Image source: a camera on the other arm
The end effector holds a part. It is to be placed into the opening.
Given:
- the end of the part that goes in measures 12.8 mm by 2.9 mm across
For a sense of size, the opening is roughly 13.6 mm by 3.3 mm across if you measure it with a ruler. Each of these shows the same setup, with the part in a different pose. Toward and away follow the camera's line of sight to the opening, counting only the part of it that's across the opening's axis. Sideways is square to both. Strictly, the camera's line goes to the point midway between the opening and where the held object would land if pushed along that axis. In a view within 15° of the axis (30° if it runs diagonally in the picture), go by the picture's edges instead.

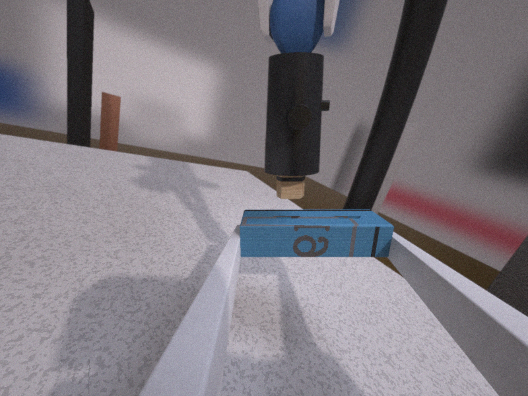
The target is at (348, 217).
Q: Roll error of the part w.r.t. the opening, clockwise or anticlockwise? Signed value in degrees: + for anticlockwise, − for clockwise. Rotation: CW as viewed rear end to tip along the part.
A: 0

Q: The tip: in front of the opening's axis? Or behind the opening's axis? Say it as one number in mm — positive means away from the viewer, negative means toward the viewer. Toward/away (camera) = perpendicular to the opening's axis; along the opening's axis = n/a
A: -8.8

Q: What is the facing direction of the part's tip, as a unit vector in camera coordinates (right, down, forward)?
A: [0.01, 0.93, 0.37]

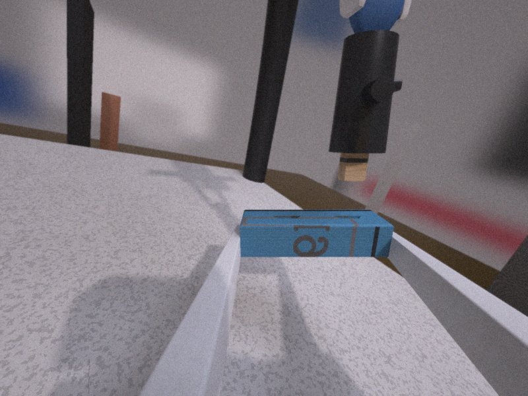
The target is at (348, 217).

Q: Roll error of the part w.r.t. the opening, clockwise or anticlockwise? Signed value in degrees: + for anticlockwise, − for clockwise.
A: 0

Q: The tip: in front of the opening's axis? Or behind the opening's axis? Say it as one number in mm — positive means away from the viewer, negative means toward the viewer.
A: -0.1

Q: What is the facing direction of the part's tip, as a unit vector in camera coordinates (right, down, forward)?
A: [-0.01, 0.96, 0.28]

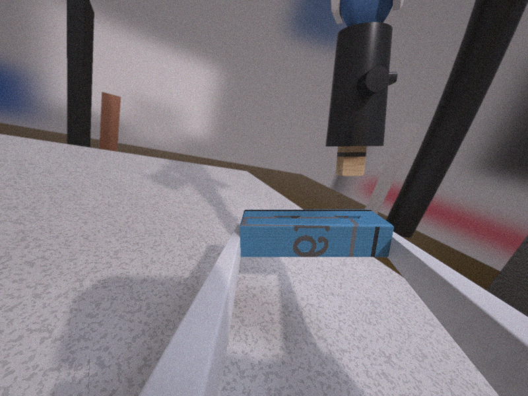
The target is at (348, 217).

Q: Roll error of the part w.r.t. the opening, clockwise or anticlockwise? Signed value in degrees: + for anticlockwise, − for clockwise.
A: 0

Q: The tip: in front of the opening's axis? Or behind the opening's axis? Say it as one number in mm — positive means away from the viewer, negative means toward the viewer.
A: -1.7

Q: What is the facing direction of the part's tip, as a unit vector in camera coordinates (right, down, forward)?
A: [0.01, 0.97, 0.24]

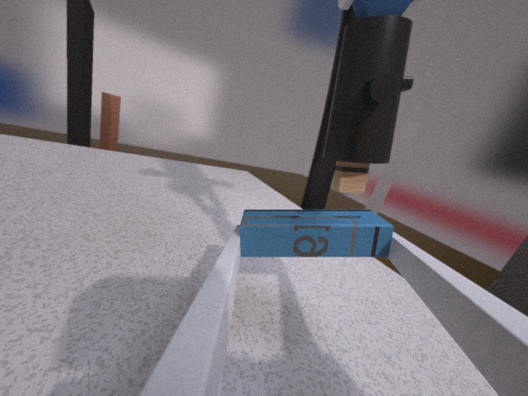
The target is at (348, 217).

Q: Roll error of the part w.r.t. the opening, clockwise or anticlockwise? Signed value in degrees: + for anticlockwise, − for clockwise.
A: -5

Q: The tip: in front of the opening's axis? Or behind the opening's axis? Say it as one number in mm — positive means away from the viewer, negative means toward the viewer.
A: -14.8

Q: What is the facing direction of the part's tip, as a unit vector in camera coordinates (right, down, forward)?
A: [-0.04, 0.95, 0.30]

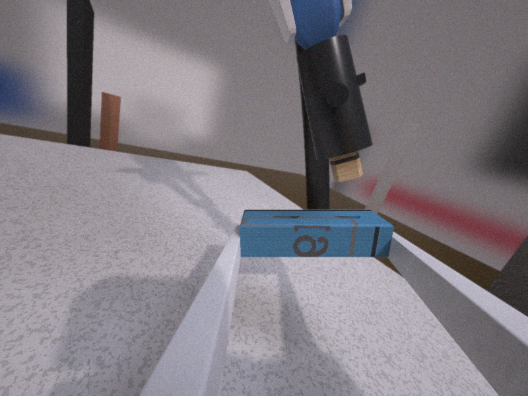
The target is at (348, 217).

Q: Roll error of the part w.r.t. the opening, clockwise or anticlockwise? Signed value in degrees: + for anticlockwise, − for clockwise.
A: -11

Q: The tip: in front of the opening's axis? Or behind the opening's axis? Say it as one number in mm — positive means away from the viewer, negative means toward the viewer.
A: 0.0

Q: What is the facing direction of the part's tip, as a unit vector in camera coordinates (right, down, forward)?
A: [0.30, 0.93, 0.23]
